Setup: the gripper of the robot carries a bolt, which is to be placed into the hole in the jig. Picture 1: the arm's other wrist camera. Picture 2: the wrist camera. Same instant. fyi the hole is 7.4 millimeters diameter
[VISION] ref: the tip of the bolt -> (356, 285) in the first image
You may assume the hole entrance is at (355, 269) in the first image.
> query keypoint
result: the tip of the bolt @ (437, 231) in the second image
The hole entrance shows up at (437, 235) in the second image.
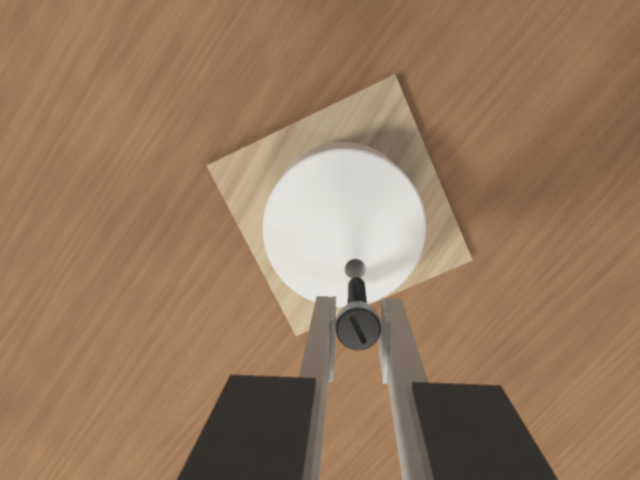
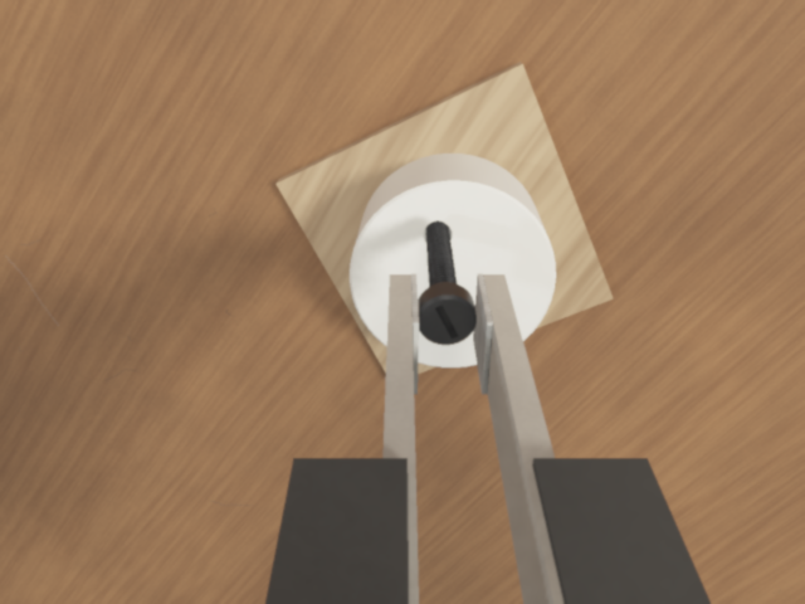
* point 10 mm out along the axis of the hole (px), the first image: (356, 279)
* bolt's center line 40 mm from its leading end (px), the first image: (358, 329)
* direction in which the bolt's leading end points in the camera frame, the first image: [0.06, -0.19, 0.98]
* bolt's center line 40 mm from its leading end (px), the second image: (446, 321)
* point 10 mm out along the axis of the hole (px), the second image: (438, 250)
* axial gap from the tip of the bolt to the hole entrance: 6.4 mm
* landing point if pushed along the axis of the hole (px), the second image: (437, 222)
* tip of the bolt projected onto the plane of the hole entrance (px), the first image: (355, 279)

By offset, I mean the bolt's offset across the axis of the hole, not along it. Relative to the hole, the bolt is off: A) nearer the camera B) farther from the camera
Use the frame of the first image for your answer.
B

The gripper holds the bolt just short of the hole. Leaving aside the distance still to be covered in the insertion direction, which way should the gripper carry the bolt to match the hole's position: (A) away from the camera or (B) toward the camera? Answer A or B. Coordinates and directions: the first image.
B

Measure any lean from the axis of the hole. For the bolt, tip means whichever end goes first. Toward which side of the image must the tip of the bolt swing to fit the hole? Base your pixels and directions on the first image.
Left

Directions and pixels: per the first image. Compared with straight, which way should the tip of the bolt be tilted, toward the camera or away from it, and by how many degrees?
Toward the camera, 4.6°

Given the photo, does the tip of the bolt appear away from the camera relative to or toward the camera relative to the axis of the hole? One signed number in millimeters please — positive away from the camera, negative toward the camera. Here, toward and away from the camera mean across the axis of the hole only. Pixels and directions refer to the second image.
-3.5

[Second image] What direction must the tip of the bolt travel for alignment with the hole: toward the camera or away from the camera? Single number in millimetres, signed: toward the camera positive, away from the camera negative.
-3.5
